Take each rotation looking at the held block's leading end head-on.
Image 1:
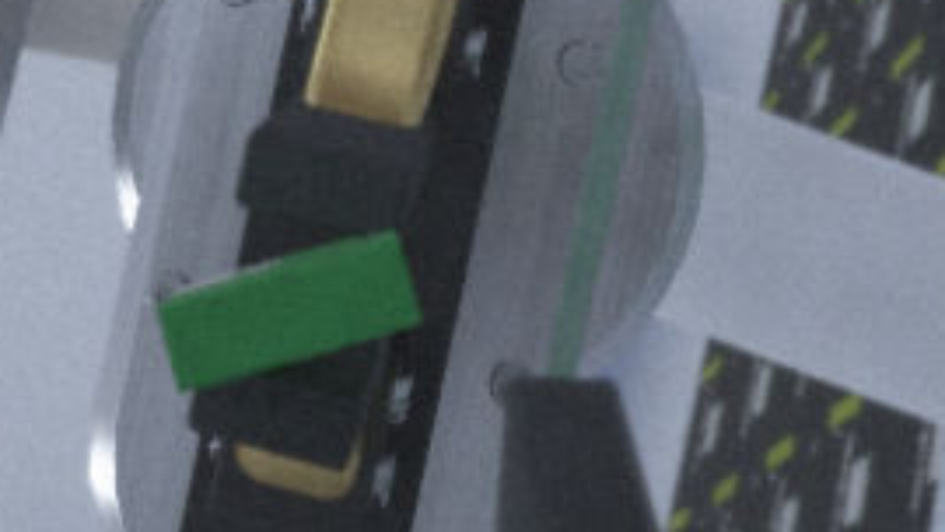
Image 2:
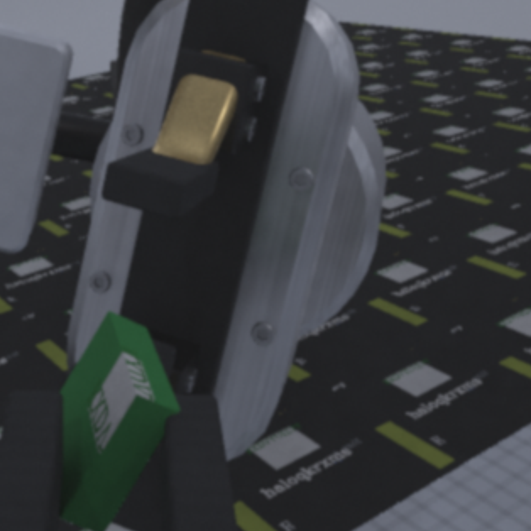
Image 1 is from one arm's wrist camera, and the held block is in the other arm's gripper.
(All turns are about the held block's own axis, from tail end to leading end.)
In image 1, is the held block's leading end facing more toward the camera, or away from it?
toward

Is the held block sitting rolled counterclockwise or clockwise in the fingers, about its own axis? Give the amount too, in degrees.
counterclockwise, 29°

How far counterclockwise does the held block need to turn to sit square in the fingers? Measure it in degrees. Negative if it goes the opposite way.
-29
